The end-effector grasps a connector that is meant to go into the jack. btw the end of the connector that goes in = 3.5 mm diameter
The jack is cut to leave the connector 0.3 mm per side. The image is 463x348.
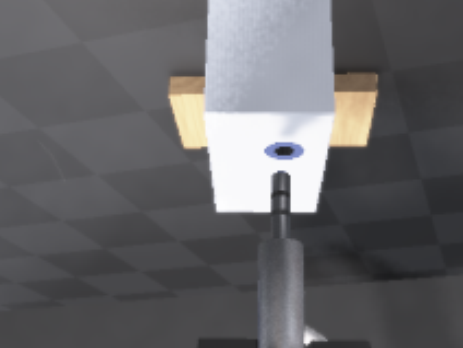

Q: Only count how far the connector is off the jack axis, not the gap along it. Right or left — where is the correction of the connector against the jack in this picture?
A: Right
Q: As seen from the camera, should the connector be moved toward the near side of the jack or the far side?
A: far
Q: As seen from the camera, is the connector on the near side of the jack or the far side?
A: near
